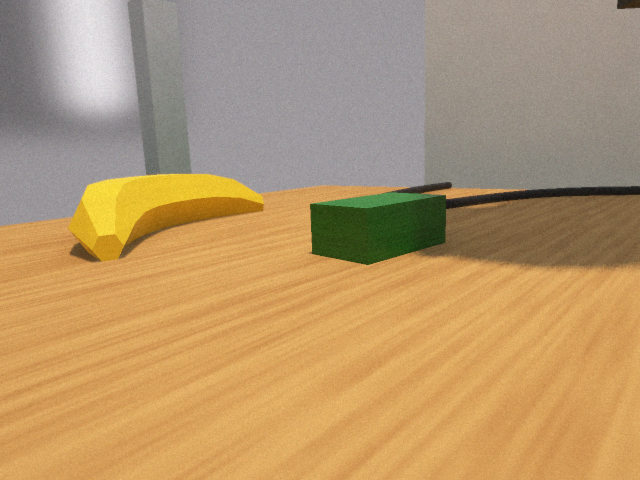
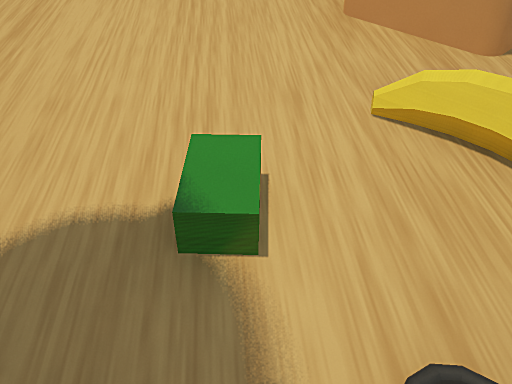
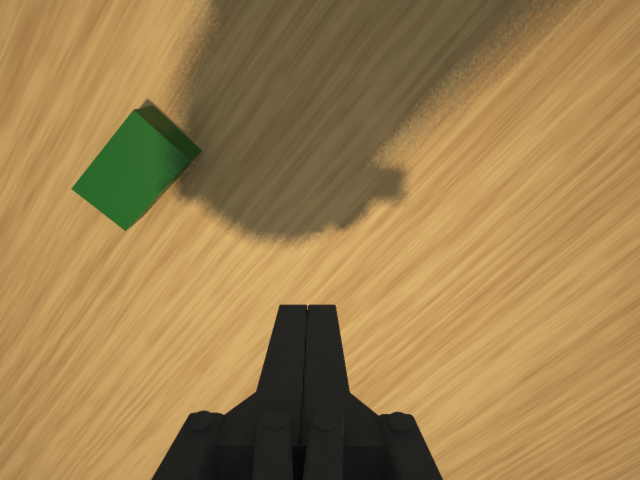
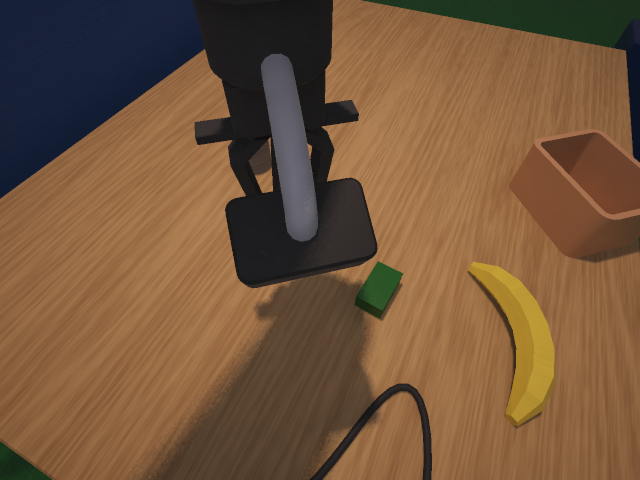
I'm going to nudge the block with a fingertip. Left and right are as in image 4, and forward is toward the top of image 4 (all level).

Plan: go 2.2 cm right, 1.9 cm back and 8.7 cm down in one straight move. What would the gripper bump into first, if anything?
The table
